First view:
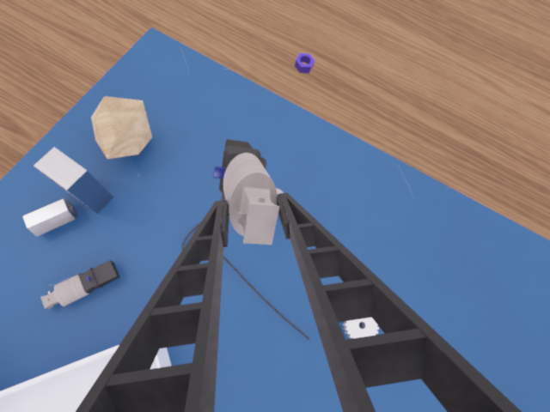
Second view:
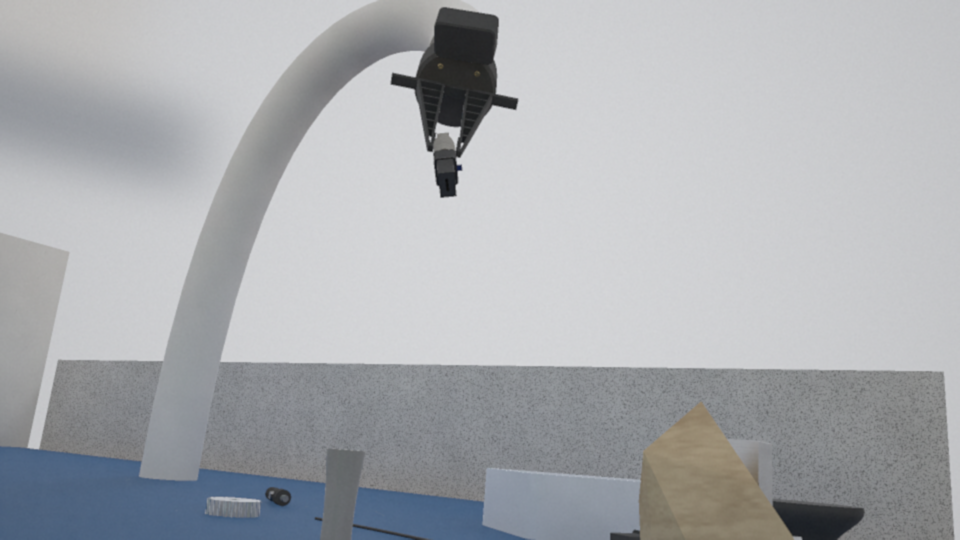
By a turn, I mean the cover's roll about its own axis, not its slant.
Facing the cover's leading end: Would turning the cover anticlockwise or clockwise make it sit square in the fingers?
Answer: clockwise
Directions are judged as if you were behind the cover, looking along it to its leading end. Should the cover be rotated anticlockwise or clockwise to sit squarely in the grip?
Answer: anticlockwise
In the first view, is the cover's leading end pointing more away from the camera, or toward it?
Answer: away
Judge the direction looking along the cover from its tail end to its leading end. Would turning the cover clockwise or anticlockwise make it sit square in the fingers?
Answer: anticlockwise
